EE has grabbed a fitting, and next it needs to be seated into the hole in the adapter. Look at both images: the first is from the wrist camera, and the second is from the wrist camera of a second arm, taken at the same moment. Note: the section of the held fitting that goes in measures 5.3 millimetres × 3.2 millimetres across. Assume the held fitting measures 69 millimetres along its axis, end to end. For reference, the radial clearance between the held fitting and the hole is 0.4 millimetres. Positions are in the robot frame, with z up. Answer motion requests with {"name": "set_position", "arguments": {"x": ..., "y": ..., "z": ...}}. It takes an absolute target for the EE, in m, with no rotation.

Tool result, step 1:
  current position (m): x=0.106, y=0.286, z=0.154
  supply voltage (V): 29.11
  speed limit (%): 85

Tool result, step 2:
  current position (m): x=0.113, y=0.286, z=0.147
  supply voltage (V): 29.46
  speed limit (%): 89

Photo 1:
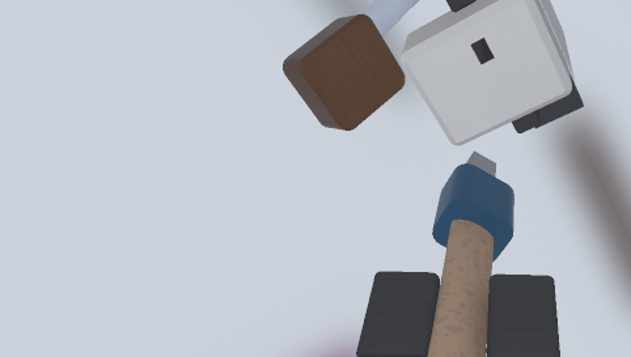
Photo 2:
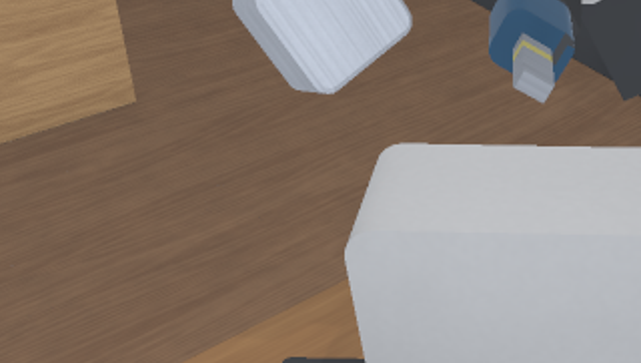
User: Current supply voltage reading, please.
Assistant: 29.46 V
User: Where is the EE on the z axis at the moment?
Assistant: 0.147 m
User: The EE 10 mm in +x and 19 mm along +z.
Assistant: {"name": "set_position", "arguments": {"x": 0.123, "y": 0.286, "z": 0.166}}
